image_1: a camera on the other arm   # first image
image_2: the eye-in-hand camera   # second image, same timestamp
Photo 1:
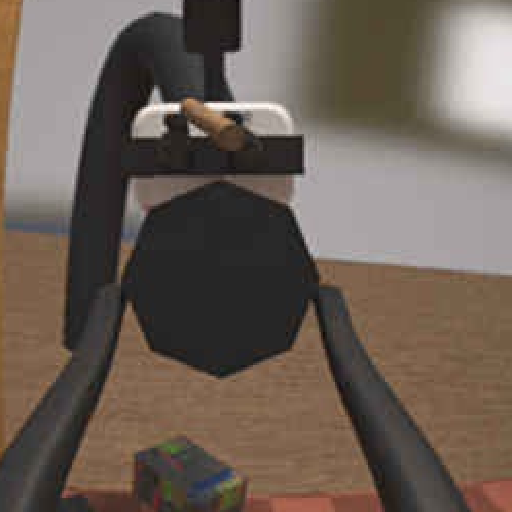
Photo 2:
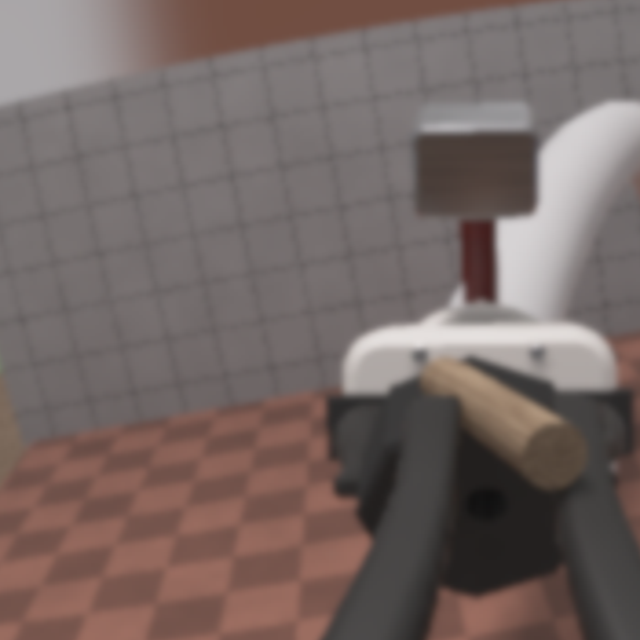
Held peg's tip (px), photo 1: [232, 137]
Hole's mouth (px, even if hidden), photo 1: [210, 261]
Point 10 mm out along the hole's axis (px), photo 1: [210, 259]
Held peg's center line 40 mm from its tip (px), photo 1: [195, 113]
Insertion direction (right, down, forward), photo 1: [0.02, 0.03, -1.00]
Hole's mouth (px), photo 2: [486, 504]
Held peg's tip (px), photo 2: [444, 380]
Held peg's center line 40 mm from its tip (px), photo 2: [530, 438]
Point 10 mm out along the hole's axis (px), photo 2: [487, 541]
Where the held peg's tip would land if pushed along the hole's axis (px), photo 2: [445, 345]
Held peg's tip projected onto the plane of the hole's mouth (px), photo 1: [234, 130]
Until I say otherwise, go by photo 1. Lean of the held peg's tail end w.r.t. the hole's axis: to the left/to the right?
Left
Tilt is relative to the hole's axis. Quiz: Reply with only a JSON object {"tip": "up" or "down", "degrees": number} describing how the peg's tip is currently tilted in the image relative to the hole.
{"tip": "down", "degrees": 20.6}
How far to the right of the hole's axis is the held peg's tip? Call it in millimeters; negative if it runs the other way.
6.0
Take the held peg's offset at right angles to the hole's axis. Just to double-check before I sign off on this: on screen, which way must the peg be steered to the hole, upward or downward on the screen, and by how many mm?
Downward, 33.4 mm
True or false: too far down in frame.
False
